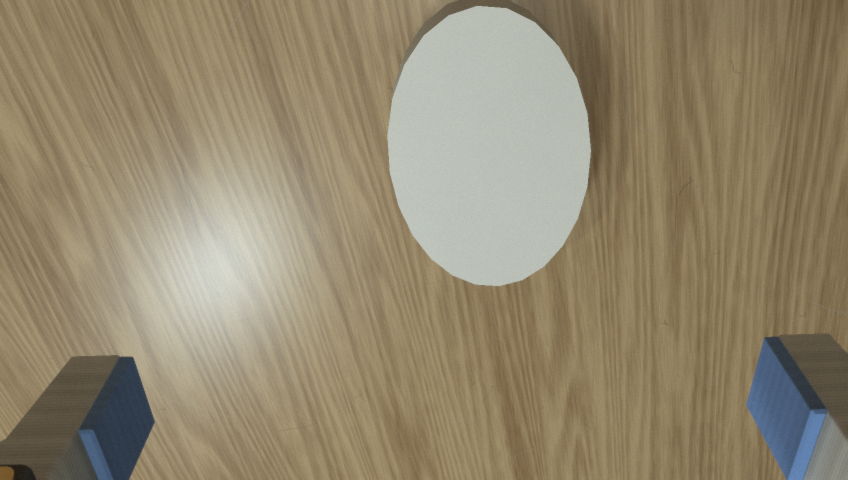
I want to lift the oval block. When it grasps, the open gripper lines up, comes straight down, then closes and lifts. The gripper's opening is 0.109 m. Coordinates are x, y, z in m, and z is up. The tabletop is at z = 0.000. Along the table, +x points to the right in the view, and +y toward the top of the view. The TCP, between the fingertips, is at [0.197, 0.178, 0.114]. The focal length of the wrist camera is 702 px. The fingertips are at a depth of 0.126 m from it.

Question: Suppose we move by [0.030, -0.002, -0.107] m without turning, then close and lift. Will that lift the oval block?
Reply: Yes

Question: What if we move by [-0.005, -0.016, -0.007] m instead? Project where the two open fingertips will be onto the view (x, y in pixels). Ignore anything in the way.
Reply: [150, 422] and [697, 406]

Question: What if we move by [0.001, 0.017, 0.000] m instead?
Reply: [128, 315] and [781, 294]
